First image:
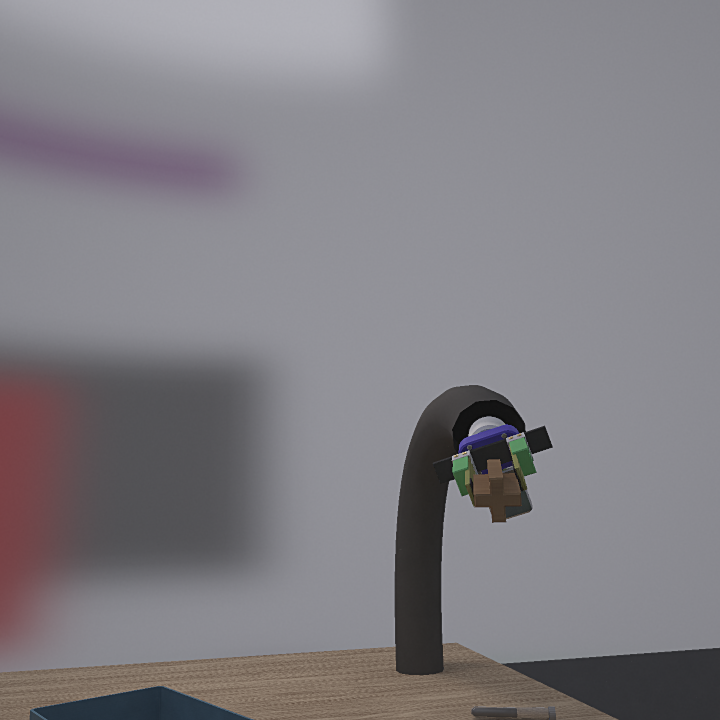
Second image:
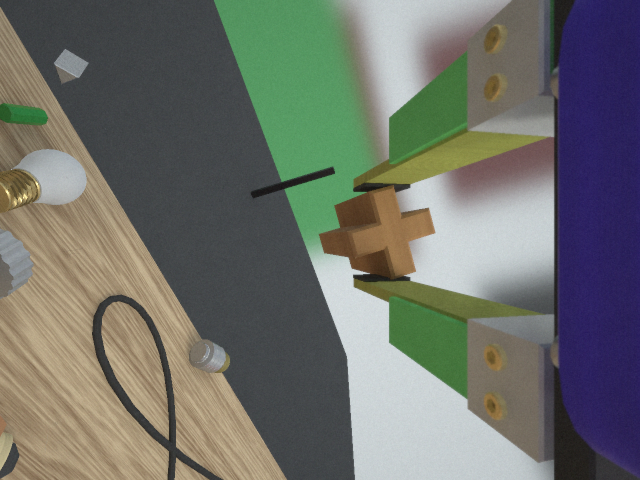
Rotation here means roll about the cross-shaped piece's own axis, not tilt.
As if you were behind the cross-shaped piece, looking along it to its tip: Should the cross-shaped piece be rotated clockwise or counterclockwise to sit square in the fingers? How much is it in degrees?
clockwise, 16 degrees
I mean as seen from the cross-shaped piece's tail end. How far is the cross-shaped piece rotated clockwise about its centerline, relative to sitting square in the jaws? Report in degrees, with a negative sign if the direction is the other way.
-16
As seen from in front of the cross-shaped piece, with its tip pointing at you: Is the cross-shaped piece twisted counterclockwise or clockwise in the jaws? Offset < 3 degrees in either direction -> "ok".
clockwise
